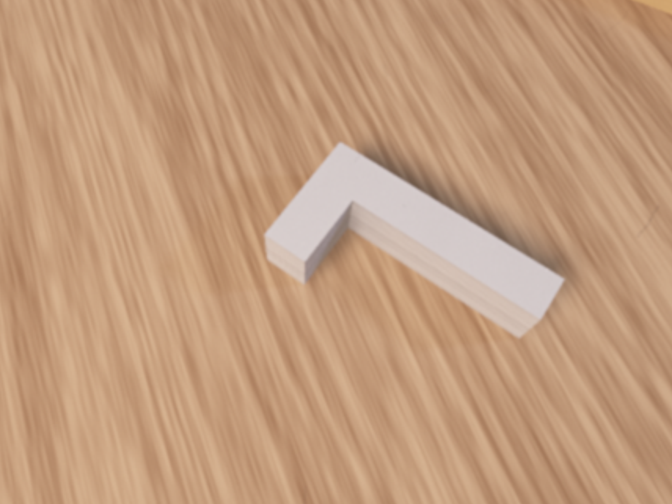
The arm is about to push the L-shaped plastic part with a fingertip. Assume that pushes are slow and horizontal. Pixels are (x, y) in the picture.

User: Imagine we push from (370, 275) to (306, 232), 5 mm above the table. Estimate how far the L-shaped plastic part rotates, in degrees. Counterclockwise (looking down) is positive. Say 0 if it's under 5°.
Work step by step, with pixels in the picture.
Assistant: In the picture, it goes mostly left.
The center of mass is at (399, 236). Projected to the push's height, it's at (396, 243).
The push's line passes below the center of mass.
Pushing left, below the center of mass, turns it clockwise.
Answer: -16
